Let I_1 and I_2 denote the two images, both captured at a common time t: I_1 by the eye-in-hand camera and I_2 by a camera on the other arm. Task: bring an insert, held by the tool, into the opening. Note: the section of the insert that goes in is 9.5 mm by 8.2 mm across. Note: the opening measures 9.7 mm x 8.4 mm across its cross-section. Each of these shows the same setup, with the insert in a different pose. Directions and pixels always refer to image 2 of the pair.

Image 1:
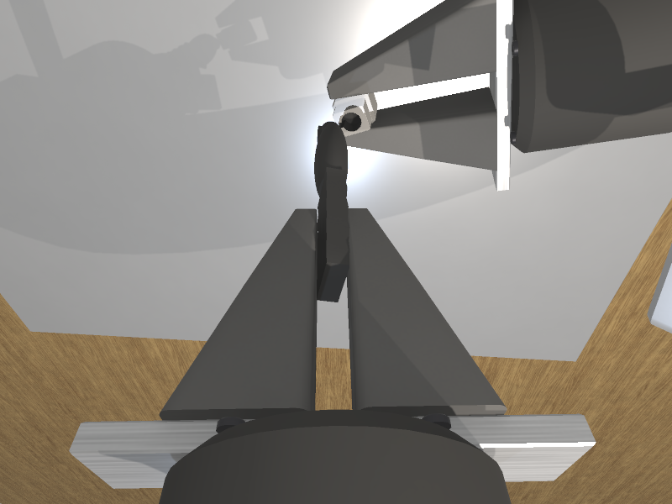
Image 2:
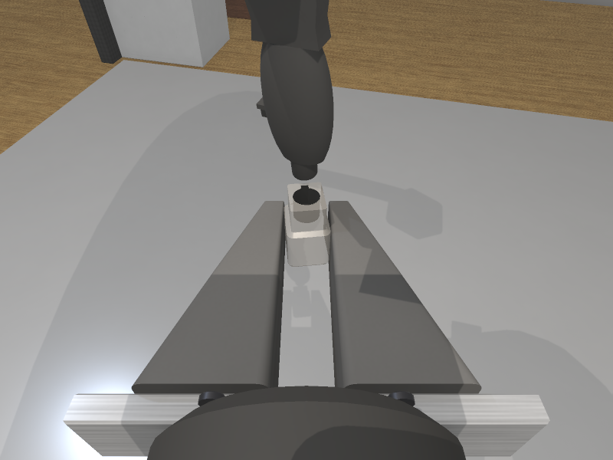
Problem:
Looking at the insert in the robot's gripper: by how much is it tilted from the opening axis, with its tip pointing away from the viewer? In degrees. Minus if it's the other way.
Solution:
8.3
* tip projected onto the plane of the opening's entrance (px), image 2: [305, 179]

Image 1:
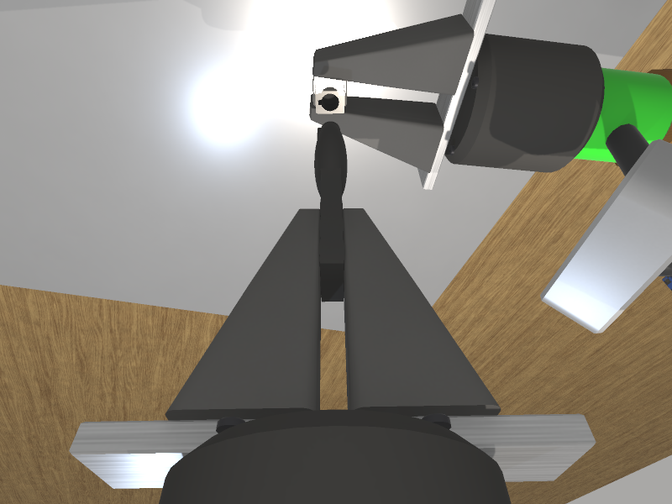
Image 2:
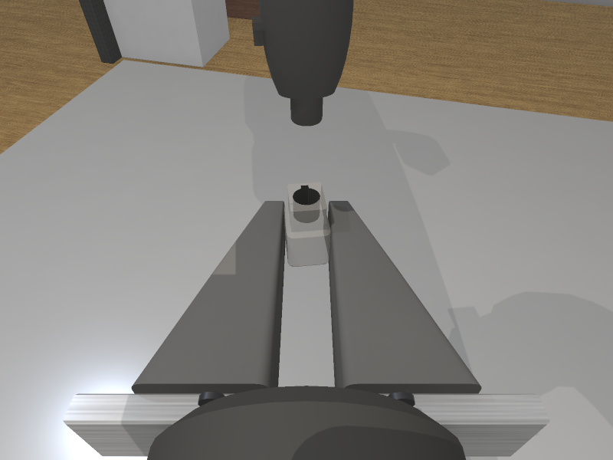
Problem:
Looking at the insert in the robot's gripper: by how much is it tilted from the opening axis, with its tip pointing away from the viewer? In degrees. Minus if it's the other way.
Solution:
0.0
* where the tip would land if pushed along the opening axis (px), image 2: [306, 196]
